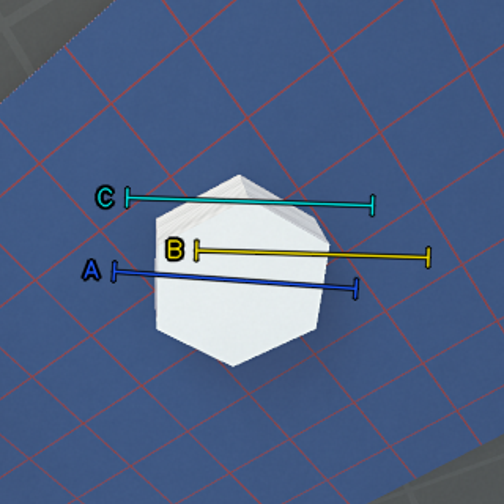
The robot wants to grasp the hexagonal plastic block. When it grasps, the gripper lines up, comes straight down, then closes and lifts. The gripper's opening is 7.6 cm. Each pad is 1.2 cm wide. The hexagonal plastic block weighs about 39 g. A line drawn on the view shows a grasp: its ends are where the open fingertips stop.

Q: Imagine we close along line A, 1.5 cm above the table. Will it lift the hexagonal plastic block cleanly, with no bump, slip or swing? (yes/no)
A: yes
